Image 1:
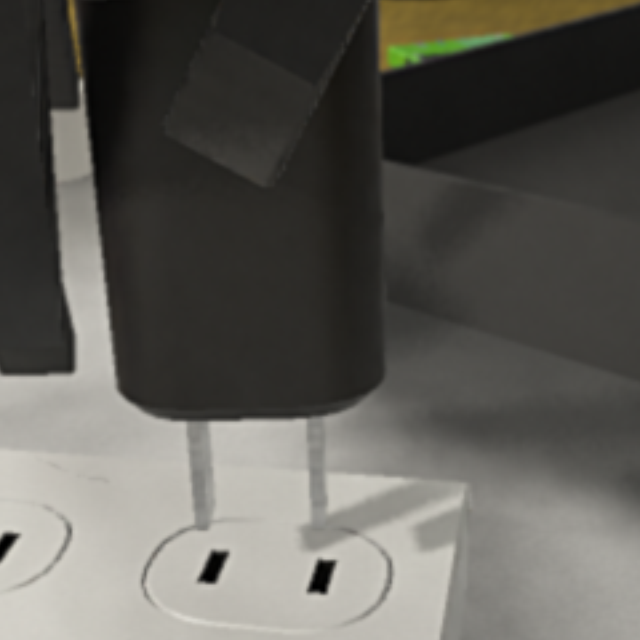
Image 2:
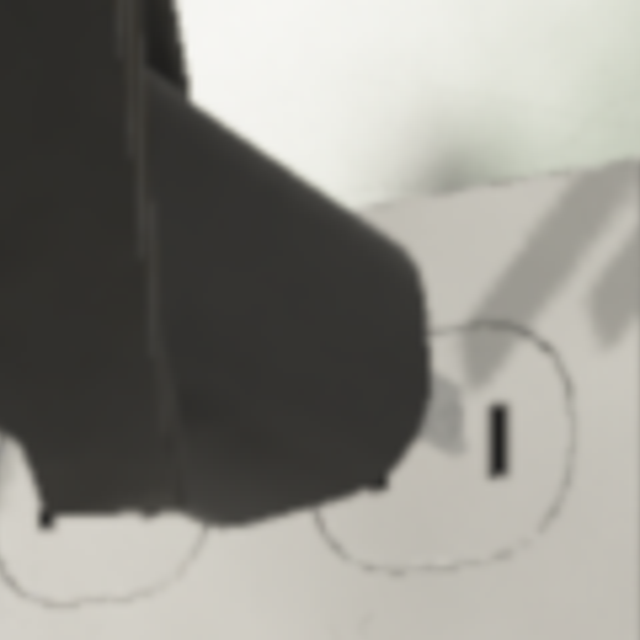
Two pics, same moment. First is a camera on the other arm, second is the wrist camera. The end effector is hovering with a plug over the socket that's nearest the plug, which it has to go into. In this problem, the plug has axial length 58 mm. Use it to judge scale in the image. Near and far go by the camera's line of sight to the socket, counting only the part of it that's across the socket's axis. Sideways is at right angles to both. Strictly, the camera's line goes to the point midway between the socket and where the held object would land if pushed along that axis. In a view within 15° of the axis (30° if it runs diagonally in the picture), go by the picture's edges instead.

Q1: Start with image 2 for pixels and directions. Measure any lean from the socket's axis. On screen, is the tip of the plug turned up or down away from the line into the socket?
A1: down
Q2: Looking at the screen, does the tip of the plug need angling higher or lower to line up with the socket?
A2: Higher
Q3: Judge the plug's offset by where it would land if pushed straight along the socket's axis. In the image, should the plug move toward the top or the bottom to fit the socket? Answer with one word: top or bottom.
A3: top
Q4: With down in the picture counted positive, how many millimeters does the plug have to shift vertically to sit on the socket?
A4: -1 mm
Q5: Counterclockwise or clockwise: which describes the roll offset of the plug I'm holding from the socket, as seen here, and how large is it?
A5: Counterclockwise, 7°.
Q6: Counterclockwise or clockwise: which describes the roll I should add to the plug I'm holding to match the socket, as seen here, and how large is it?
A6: Clockwise, 7°.
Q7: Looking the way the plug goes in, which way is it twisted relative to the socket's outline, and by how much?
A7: Counterclockwise, 7°
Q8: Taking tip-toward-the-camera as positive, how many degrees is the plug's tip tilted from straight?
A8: 4 degrees
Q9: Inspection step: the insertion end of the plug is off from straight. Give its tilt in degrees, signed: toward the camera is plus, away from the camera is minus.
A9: 4°
